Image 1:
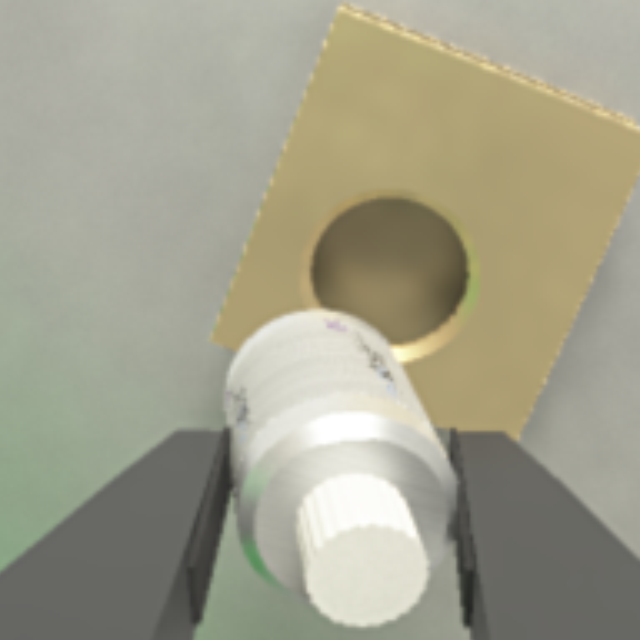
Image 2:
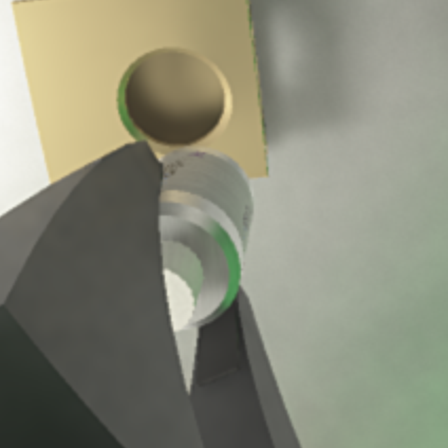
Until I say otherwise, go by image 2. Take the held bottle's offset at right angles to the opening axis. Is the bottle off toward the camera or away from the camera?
away from the camera
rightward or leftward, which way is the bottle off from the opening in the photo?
rightward
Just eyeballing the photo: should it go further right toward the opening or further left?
It should go further left.
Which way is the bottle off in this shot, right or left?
It's off to the right.
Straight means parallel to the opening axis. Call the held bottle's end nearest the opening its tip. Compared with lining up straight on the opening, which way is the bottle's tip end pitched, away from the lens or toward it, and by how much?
Away from the lens, 7°
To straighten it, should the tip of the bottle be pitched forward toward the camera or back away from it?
The tip should be pitched forward toward the camera.
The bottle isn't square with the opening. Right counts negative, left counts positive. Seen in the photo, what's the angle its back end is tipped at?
6°
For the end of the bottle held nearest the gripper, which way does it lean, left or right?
left
